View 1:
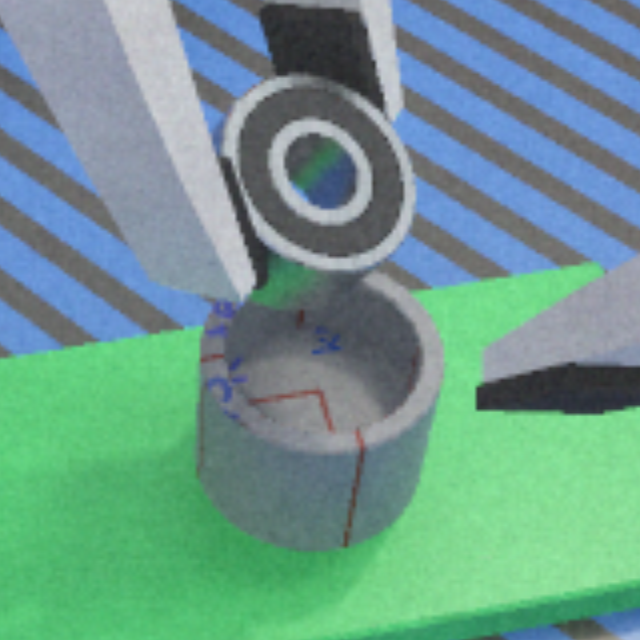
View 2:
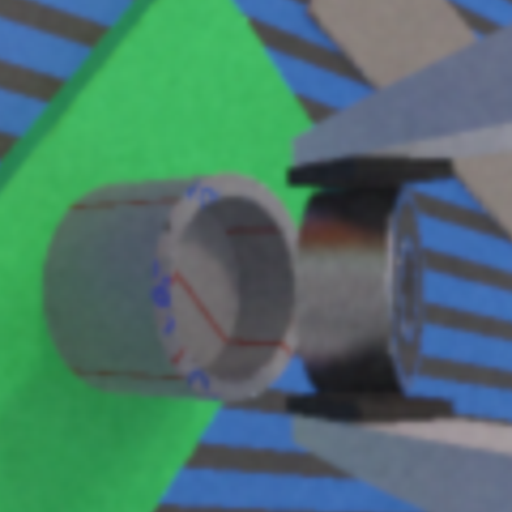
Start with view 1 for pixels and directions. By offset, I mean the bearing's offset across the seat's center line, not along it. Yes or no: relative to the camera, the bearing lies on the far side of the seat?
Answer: Yes
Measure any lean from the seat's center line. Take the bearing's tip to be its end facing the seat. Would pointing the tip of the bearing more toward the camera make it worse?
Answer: No
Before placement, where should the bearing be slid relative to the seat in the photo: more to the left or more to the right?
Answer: It should be slid more to the right.
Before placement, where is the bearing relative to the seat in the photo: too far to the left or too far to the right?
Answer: It's too far to the left.
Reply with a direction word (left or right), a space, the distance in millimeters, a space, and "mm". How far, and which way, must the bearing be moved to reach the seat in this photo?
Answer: right 6.8 mm
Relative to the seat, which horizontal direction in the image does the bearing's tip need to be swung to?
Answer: Right
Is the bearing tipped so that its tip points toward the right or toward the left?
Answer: Its tip points toward the left.
